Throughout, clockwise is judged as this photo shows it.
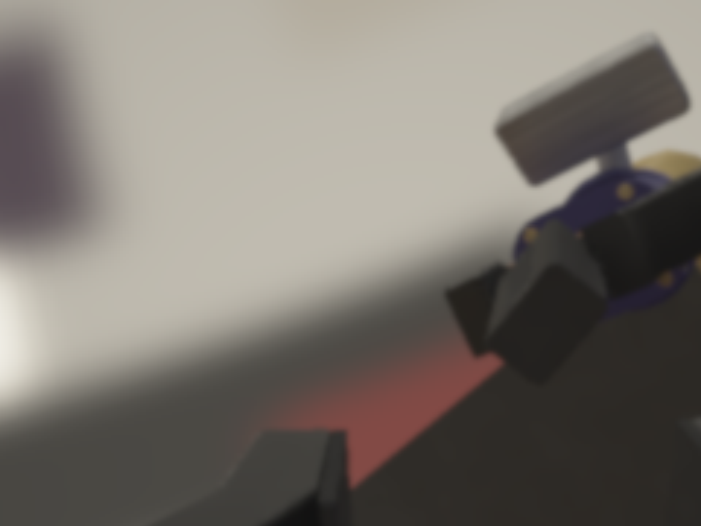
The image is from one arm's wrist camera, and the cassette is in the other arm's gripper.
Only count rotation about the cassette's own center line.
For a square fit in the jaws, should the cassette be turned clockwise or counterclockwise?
Clockwise
